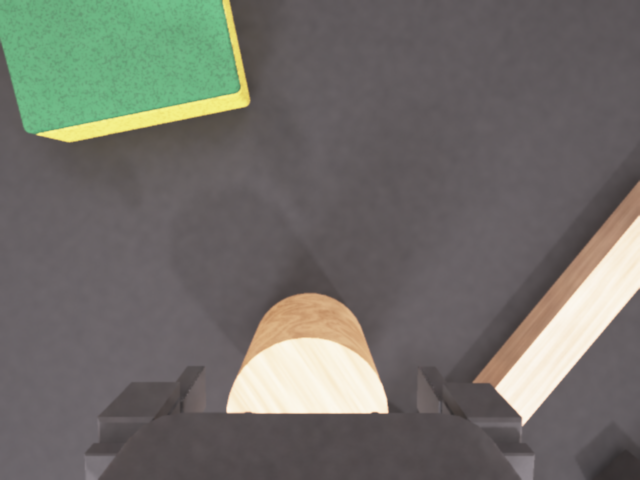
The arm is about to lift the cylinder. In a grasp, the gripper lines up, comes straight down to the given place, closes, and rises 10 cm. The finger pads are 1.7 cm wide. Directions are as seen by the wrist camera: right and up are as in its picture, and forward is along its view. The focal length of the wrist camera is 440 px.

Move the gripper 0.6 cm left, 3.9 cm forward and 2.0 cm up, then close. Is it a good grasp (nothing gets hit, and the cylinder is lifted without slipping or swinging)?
No.
